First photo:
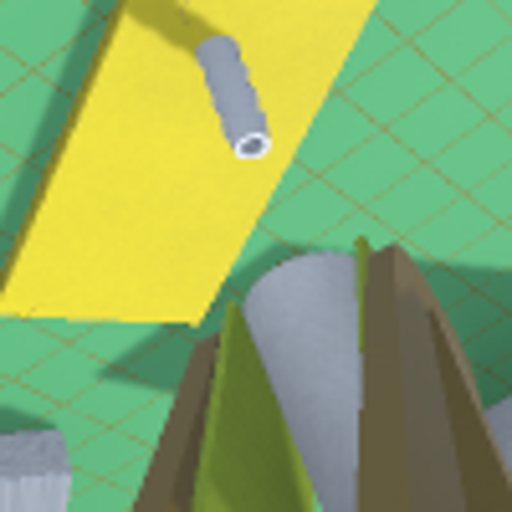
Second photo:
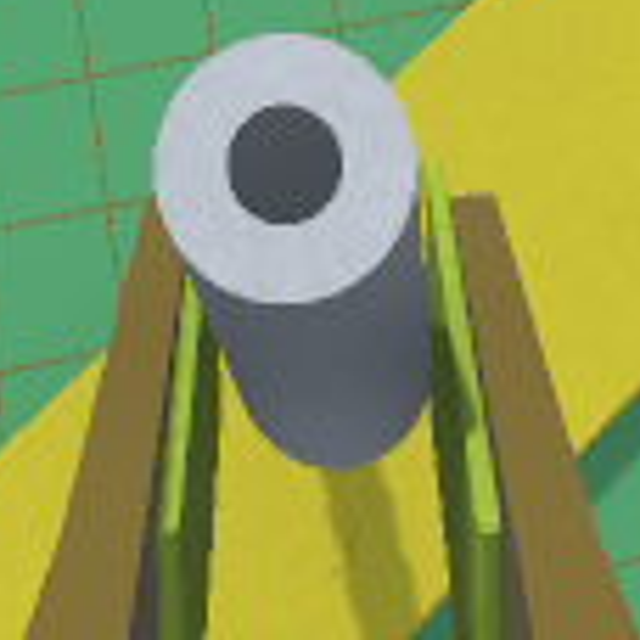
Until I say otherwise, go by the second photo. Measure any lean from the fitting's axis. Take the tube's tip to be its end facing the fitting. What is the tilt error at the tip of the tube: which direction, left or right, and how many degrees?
Right, 2°

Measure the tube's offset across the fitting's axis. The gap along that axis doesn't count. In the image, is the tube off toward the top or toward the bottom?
Bottom

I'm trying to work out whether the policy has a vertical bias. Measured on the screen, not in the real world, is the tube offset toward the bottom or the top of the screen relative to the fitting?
Bottom

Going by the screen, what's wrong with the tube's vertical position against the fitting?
It's low
